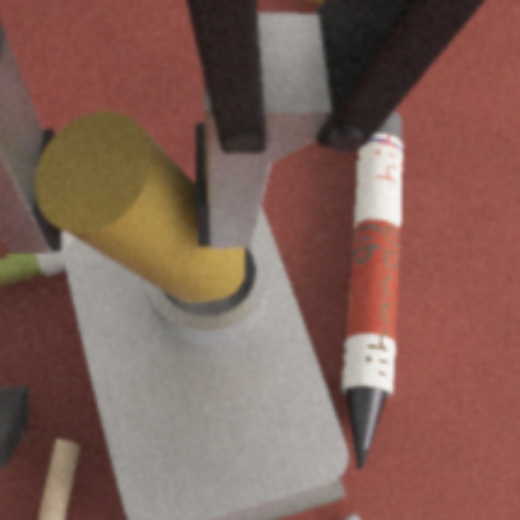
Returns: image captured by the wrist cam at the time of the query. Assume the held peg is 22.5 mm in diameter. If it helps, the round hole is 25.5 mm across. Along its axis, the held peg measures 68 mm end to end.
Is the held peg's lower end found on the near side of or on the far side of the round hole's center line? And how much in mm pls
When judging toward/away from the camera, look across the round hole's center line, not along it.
Near side, 2.0 mm

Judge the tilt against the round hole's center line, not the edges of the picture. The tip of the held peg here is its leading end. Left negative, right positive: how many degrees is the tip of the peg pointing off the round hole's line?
18°

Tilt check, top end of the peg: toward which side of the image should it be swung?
Right

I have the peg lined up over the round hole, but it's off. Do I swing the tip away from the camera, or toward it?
Toward the camera.

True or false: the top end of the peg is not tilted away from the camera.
True

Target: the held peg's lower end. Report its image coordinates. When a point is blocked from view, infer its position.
x=216, y=271

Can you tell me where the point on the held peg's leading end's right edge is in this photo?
x=244, y=267

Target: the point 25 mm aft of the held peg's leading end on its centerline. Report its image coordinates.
x=181, y=242

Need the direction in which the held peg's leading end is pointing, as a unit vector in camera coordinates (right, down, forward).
[0.31, 0.21, 0.93]

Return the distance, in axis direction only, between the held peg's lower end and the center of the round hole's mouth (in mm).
3.9 mm

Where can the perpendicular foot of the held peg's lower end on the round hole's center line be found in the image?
x=206, y=264

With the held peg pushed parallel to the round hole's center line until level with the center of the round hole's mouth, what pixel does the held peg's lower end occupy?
x=216, y=277

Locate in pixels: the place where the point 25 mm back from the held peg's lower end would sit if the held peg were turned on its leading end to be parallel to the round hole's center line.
x=215, y=224
